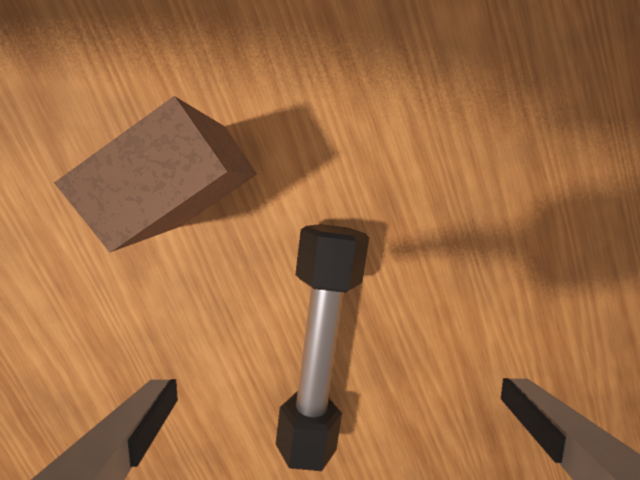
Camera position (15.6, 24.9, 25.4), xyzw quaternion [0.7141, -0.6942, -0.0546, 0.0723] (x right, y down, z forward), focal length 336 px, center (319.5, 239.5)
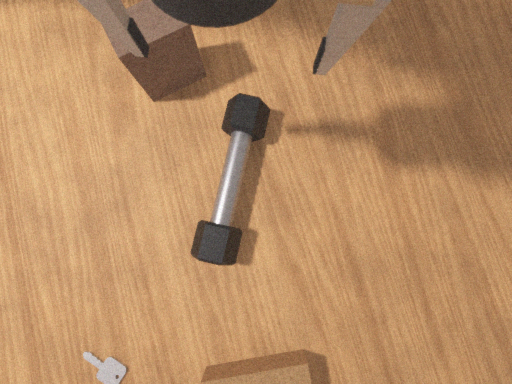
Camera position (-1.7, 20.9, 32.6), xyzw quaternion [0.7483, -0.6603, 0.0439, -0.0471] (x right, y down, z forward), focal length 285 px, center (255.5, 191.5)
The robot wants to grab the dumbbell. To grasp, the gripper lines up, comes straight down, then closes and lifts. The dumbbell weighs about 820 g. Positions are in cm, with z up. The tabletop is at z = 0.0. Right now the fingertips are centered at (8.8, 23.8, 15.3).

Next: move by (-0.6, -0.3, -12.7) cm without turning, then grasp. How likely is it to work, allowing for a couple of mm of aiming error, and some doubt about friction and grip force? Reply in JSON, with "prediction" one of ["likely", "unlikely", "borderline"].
{"prediction": "unlikely"}
